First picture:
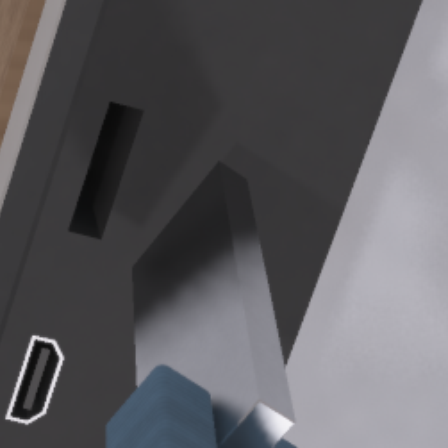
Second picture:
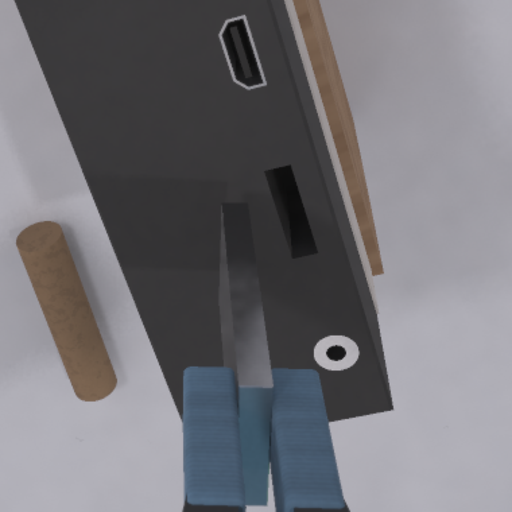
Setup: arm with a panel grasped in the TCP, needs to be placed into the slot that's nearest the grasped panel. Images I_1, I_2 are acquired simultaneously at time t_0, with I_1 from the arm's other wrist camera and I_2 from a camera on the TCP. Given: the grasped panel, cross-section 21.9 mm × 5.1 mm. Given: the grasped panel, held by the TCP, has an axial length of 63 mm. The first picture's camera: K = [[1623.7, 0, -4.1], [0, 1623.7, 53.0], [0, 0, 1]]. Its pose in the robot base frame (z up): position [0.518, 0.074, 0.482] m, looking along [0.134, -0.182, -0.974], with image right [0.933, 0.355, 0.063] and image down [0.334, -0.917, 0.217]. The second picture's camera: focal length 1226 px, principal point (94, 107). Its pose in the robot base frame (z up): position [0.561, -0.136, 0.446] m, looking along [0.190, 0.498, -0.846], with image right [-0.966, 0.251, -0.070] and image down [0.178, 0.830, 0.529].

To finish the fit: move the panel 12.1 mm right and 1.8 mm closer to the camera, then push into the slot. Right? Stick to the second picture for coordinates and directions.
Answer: No. Swing the panel's tail end 3° left and 6° farther from the camera, pivoting on its tip. Turn it 18° counterclockwise, as seen from its tail end. Then make that move, and slide it straight in.
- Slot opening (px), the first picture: (105, 171)
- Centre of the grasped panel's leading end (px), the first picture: (188, 223)
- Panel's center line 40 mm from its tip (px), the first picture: (205, 366)
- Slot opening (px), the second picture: (291, 212)
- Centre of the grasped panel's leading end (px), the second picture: (233, 251)
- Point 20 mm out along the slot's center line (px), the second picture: (296, 269)
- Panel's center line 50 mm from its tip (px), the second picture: (248, 396)
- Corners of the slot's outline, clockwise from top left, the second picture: (263, 171), (290, 164), (318, 253), (292, 259)
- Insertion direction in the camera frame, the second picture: [0.09, -0.46, 0.88]
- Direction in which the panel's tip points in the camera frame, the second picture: [0.06, -0.36, 0.93]
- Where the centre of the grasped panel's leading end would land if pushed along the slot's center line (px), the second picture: (232, 222)
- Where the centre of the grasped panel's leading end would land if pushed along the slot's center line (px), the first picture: (177, 196)
